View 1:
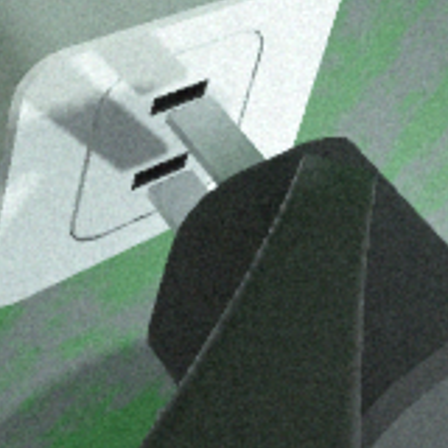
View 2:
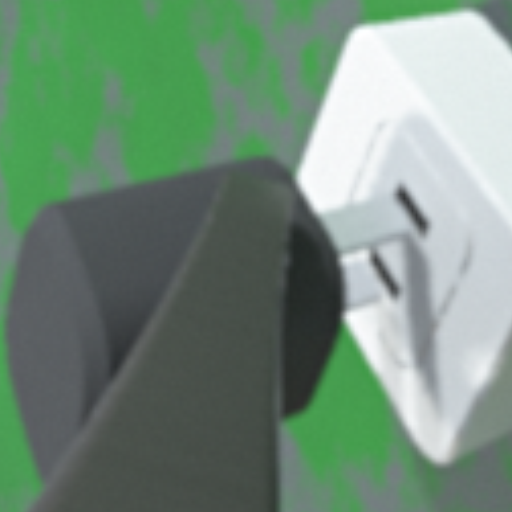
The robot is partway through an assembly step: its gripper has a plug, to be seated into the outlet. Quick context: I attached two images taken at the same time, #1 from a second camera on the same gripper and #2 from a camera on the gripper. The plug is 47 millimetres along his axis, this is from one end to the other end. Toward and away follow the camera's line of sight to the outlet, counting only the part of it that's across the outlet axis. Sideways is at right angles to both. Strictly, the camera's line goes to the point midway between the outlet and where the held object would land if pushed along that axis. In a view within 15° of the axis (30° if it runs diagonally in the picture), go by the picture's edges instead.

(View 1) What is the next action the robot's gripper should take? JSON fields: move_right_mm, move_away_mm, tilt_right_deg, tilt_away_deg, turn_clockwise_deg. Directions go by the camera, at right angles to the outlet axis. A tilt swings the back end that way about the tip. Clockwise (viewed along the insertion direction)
{"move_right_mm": 0.0, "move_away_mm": 0.0, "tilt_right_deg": 0, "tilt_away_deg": 0, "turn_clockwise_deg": 0}
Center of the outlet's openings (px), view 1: (170, 134)
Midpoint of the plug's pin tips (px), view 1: (177, 144)
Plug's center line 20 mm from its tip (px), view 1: (269, 258)
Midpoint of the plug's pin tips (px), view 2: (387, 246)
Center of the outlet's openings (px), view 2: (397, 243)
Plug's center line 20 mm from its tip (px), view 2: (259, 287)
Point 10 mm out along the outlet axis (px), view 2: (337, 262)
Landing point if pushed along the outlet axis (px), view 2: (397, 242)
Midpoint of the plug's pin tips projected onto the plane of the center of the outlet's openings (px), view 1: (170, 134)
